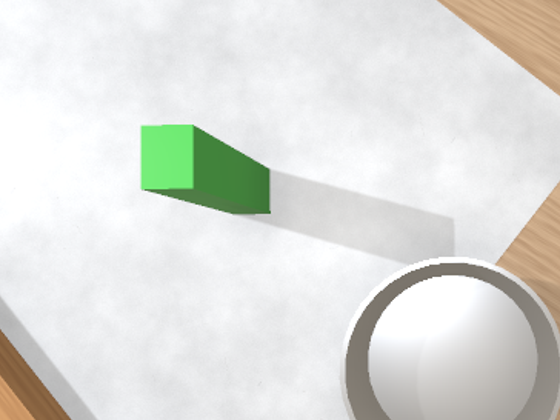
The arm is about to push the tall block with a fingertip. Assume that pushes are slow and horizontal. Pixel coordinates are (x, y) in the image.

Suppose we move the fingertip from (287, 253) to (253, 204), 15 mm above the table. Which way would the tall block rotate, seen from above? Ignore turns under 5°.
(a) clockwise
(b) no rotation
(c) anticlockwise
b
